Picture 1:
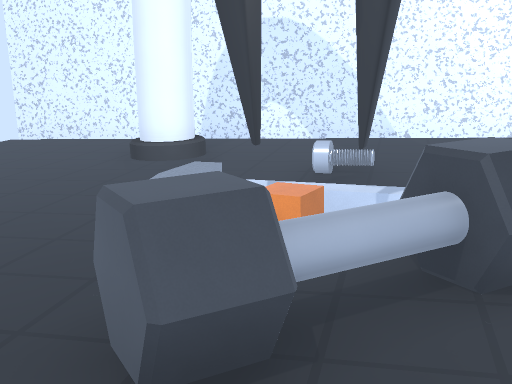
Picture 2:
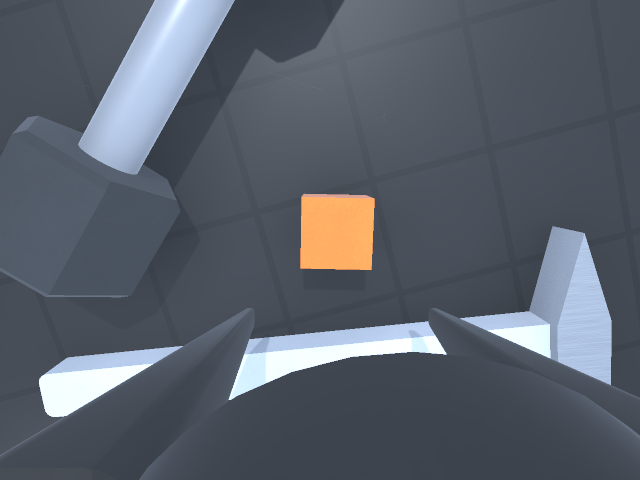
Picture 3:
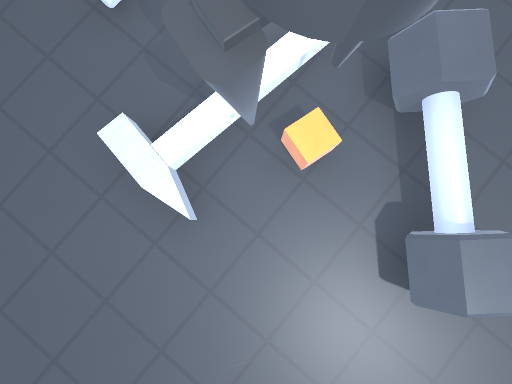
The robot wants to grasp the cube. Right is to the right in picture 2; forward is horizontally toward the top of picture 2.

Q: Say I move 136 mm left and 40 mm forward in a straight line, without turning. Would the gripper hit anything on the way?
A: Yes
